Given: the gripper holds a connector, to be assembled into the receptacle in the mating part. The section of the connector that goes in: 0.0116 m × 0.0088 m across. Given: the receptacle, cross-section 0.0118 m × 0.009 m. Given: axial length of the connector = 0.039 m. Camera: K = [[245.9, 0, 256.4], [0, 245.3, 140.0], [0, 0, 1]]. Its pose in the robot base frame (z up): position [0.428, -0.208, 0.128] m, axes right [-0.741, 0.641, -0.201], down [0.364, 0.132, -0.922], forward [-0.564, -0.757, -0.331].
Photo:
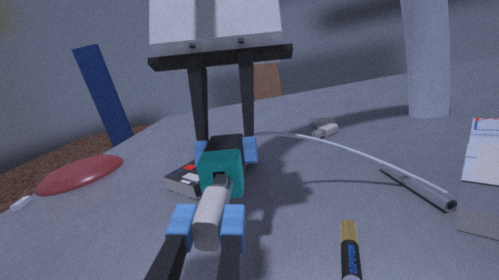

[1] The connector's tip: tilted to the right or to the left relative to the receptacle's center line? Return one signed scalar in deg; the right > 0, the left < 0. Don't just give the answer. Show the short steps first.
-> Tip at [222, 182]
30 mm back along its center line: [210, 222]
If it were straight, that would be at [214, 217]
The difference has a component of 2.4 px to the left
At about 2.24 px/mm, that's 2.4 / 2.24 = 1.1 mm
Its tail end leans asin(1.1 / 30) = 2° that way, so its tip points to the right
Final answer: 2
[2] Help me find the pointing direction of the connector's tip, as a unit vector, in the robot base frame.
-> [-0.71, -0.70, 0.10]
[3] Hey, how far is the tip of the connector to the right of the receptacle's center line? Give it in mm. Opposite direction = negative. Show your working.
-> Tip at [222, 182], receptacle at [220, 180]
Gap along the axis ≈ 0.9 mm
Pushed straight in, it lands at [223, 181]
Its miss has a component of 3.1 px to the right
Scale that way ≈ 1.78 px/mm
Offset = 3.1 / 1.78 = 1.7 mm
Final answer: 1.7
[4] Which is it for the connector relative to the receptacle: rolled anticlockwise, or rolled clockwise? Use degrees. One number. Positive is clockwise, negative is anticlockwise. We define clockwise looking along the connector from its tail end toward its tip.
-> 6
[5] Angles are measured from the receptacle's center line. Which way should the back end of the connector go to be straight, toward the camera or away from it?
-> Toward the camera, by 6°.
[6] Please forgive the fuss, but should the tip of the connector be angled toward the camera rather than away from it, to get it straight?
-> No
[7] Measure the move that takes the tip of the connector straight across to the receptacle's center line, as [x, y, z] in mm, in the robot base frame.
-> [1.1, -1.0, 1.0]
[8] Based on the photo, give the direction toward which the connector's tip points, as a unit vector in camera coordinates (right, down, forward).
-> [0.06, -0.44, 0.90]
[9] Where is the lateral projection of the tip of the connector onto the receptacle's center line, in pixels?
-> [219, 181]
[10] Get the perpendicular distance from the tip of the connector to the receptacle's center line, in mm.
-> 1.8
